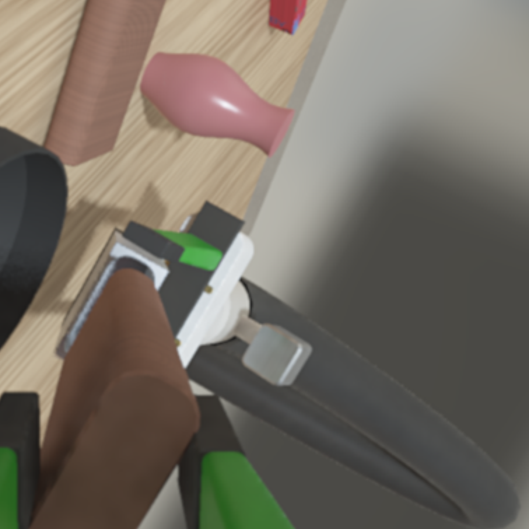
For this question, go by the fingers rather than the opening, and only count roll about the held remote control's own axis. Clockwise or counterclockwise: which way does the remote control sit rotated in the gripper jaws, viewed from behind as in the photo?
Clockwise

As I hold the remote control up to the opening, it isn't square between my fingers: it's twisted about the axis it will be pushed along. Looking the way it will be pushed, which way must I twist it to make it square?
Counterclockwise

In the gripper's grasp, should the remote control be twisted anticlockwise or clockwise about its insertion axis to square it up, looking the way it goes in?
Anticlockwise
